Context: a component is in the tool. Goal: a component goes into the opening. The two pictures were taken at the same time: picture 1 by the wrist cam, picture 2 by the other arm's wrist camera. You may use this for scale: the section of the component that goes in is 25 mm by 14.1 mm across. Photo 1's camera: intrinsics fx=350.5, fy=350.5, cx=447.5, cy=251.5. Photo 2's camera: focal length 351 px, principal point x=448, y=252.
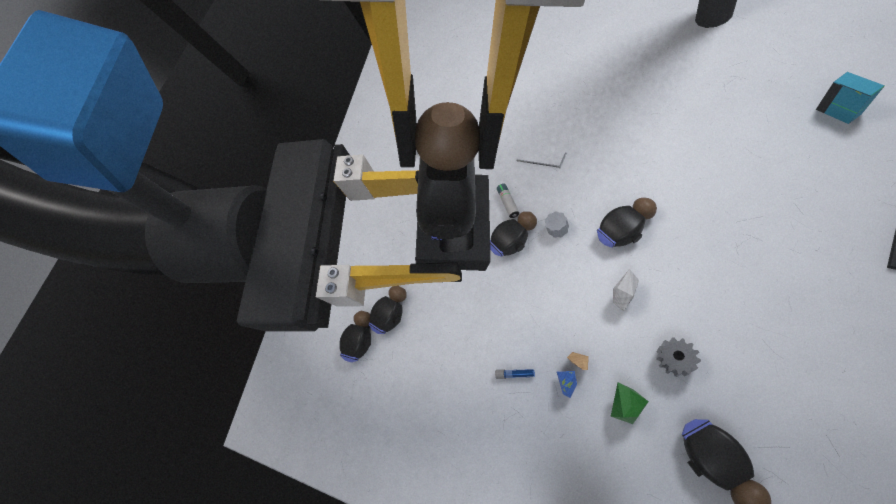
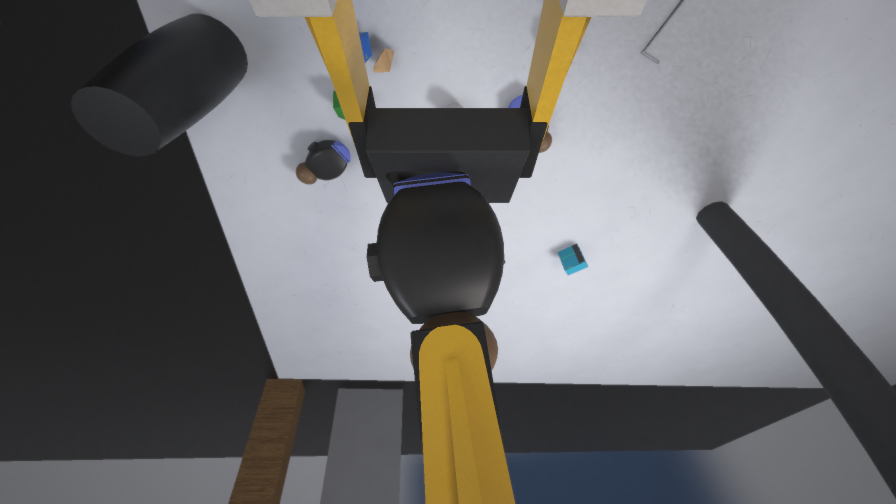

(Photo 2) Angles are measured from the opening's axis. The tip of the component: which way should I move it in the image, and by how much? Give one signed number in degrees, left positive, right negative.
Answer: -7°
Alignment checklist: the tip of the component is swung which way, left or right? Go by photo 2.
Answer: left
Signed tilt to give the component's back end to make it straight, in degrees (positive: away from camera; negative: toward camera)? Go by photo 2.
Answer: +4°
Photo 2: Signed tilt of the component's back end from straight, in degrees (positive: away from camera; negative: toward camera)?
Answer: -4°
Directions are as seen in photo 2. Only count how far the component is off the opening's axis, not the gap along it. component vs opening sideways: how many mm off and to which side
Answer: 1.1 mm, right
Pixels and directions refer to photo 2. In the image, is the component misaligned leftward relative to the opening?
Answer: No
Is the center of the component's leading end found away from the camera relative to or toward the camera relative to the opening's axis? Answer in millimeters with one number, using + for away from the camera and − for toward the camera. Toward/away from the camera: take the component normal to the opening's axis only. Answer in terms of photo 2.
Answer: -5.9
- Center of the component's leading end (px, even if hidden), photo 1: x=445, y=223
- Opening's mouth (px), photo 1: x=456, y=227
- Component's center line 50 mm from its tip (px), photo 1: x=447, y=153
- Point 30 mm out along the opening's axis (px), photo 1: x=463, y=198
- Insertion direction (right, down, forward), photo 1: [-0.07, 0.35, 0.94]
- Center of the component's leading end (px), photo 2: x=430, y=178
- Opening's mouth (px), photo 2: x=427, y=183
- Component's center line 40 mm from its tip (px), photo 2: x=445, y=290
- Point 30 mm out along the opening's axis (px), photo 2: x=425, y=263
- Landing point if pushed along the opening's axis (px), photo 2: x=430, y=175
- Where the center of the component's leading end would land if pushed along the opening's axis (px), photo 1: x=445, y=224
